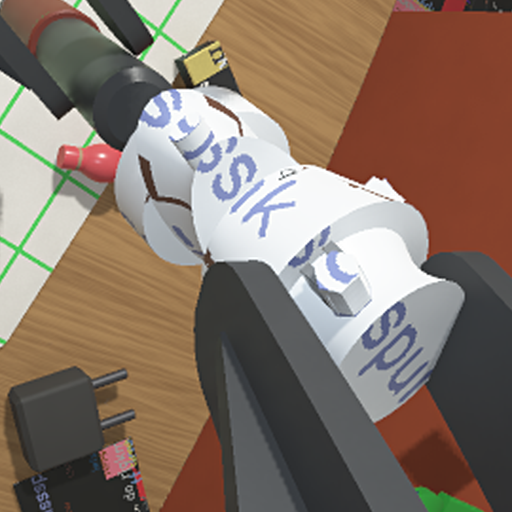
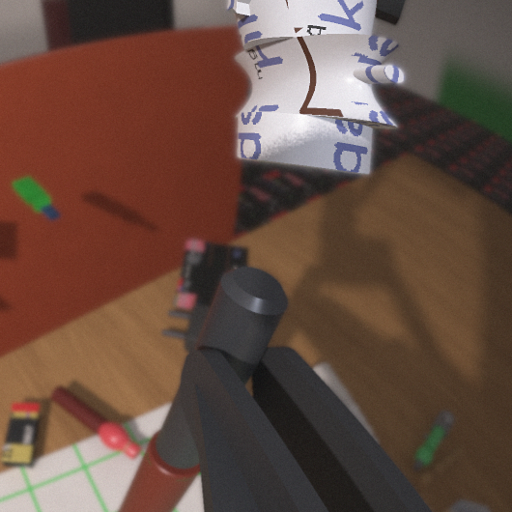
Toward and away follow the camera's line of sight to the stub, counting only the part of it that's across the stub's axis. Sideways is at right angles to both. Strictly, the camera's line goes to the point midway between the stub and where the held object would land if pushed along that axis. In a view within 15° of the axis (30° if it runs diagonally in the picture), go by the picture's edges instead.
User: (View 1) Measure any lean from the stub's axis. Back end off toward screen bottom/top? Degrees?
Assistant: Toward screen bottom, 13°
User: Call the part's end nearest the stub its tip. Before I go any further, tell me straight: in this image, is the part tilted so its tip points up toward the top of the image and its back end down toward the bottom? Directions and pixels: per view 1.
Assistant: Yes
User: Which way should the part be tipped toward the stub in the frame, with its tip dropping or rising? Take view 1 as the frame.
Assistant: dropping
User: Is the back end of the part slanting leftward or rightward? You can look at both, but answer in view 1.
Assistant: It slants rightward.
